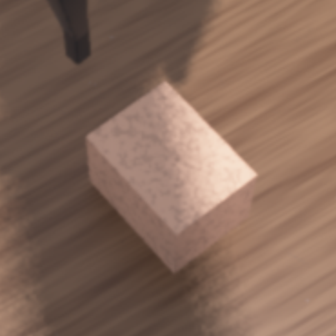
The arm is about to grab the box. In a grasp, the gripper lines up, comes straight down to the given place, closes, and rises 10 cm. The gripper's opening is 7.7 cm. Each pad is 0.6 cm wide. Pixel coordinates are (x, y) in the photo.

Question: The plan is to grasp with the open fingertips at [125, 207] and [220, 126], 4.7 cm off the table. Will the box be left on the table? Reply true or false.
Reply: false
